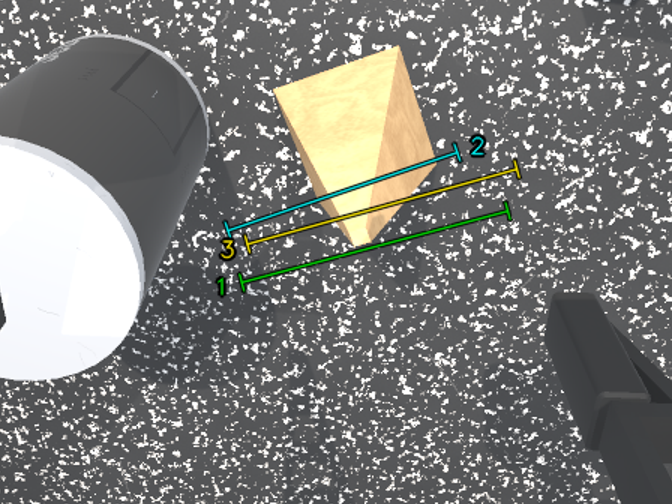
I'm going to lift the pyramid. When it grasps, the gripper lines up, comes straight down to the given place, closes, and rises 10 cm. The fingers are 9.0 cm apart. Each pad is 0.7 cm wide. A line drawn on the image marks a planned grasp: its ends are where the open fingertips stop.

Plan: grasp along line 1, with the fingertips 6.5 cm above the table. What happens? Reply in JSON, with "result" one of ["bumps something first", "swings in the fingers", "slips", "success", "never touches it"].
{"result": "never touches it"}
